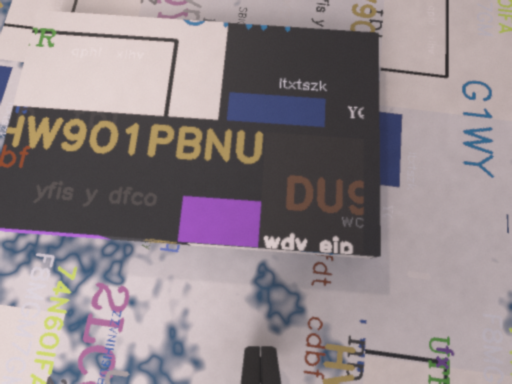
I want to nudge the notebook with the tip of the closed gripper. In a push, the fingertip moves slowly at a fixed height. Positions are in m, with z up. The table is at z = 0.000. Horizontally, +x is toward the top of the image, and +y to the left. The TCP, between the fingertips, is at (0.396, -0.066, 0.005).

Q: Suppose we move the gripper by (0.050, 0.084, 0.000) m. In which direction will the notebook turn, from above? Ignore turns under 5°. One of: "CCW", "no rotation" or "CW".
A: CW
